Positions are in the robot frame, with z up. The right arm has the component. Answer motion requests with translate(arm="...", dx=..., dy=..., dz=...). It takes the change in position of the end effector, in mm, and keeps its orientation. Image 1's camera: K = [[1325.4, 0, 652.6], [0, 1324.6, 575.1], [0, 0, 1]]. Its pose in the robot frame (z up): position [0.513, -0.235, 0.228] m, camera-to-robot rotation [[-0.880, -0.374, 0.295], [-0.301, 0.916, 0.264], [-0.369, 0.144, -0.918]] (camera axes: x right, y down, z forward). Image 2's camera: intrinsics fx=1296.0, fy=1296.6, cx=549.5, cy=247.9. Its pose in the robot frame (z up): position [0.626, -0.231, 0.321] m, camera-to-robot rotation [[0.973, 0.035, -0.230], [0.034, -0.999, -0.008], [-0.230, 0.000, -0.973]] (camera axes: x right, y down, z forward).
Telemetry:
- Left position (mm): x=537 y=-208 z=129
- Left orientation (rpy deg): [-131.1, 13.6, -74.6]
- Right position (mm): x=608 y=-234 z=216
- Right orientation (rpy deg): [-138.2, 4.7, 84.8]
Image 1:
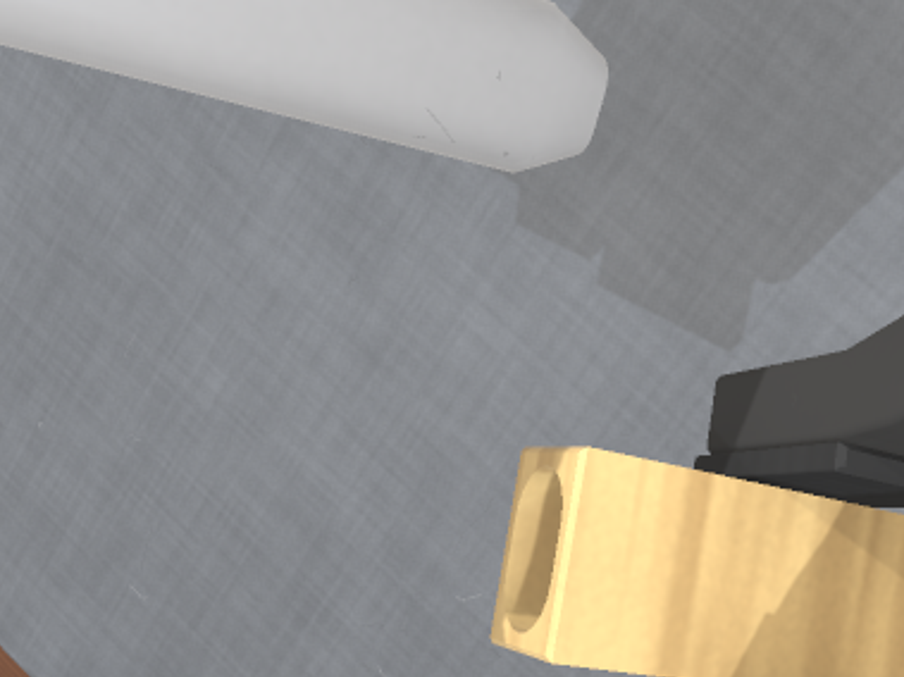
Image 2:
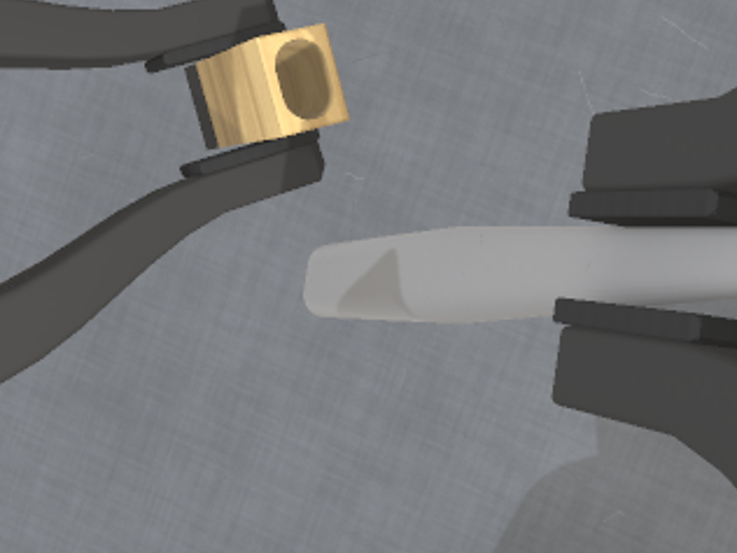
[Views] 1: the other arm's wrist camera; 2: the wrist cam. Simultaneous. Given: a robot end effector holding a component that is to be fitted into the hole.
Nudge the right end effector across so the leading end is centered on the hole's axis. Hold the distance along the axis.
translate(arm="right", dx=-1, dy=29, dz=1)
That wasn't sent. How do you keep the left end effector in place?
translate(arm="left", dx=0, dy=0, dz=0)
